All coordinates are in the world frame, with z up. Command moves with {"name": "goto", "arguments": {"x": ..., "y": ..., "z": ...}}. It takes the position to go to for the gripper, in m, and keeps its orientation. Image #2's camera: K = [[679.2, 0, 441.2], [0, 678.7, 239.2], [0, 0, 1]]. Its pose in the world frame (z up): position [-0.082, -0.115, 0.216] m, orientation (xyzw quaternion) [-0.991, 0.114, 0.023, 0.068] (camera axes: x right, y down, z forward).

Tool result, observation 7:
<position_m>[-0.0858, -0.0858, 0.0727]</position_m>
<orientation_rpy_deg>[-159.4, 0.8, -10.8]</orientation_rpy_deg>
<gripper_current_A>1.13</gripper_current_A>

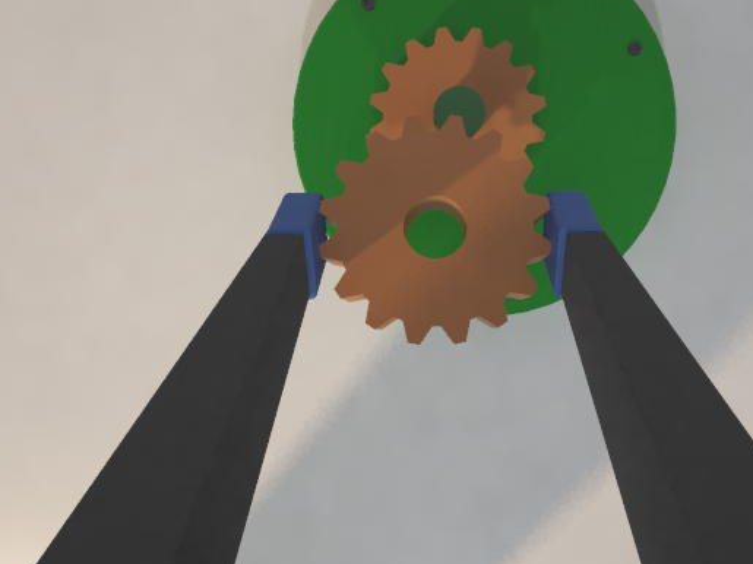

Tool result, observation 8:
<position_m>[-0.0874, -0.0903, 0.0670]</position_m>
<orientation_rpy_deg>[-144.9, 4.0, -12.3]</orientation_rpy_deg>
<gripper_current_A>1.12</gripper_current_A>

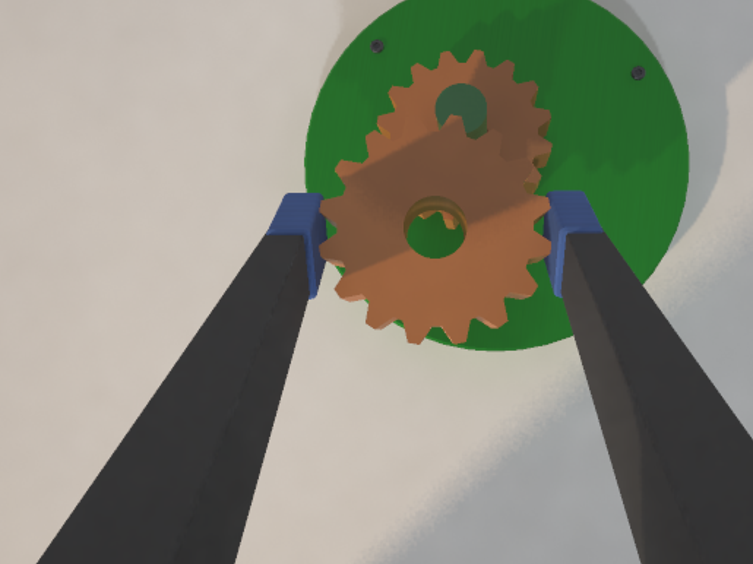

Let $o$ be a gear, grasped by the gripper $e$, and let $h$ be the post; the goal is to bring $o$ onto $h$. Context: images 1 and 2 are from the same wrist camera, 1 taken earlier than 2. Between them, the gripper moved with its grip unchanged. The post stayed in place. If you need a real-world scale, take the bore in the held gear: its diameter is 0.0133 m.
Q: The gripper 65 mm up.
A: {"name": "goto", "arguments": {"x": -0.0874, "y": -0.0903, "z": 0.1320}}
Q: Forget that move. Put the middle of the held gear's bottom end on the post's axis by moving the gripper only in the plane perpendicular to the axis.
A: {"name": "goto", "arguments": {"x": -0.0744, "y": -0.0599, "z": 0.0670}}
